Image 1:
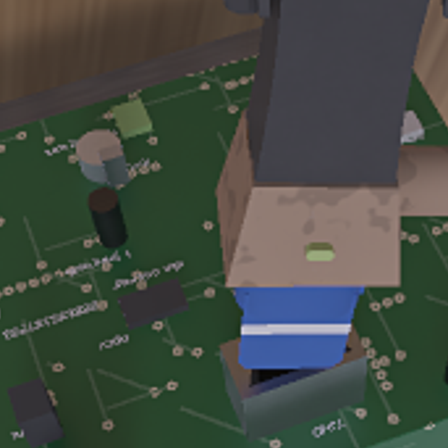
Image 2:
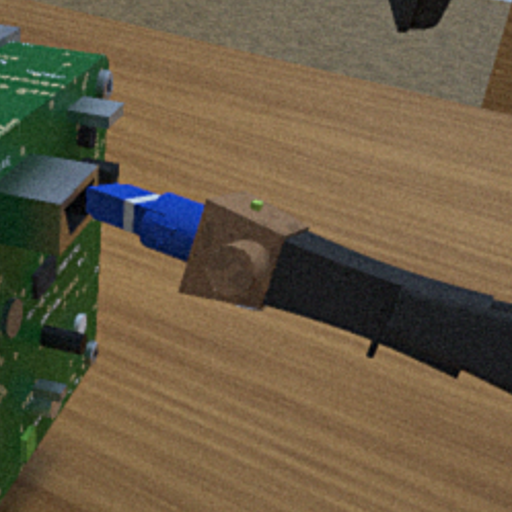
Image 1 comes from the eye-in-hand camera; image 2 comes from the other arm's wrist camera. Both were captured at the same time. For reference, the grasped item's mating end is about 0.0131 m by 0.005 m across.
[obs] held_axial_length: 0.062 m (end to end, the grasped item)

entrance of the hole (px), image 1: (293,350)
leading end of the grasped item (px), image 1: (286,355)
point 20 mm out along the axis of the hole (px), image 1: (289,257)
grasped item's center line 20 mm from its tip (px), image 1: (305,241)
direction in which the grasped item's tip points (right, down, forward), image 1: [-0.13, 0.55, 0.83]
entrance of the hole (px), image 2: (79,209)
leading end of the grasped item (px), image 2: (97,197)
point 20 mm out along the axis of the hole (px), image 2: (197,232)
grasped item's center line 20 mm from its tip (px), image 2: (208,238)
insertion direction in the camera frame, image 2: [-0.94, -0.23, 0.23]
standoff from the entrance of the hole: 0.003 m
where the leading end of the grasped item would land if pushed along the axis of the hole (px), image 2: (83,195)
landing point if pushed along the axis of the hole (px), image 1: (287,366)
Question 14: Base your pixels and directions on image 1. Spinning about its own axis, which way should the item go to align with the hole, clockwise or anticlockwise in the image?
It should go anticlockwise.
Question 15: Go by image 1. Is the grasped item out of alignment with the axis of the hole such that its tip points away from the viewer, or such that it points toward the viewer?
toward
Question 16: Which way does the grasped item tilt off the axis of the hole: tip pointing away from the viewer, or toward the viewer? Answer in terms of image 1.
toward
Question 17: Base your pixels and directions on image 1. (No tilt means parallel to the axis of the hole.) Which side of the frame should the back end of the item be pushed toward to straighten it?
Left
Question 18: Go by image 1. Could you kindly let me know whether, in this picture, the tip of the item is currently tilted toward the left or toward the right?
The tip is tilted toward the left.
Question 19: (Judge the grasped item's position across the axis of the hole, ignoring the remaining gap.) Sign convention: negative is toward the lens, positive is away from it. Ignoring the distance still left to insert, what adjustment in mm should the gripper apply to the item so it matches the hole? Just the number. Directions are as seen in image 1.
2
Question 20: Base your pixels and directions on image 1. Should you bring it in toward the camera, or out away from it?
Out away from it
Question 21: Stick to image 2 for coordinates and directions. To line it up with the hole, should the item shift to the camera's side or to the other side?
the camera's side
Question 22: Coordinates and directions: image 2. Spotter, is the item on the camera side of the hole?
No
